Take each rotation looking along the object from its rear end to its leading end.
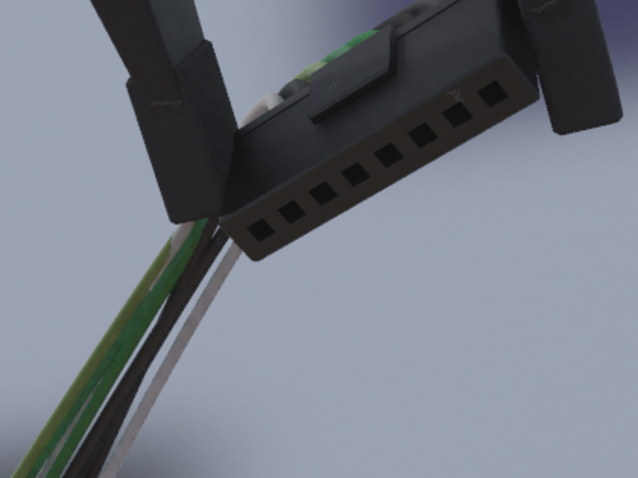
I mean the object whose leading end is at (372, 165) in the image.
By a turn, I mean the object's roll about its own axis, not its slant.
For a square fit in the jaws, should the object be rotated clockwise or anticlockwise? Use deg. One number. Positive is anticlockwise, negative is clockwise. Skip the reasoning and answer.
19

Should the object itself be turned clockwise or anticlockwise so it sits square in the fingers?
Anticlockwise
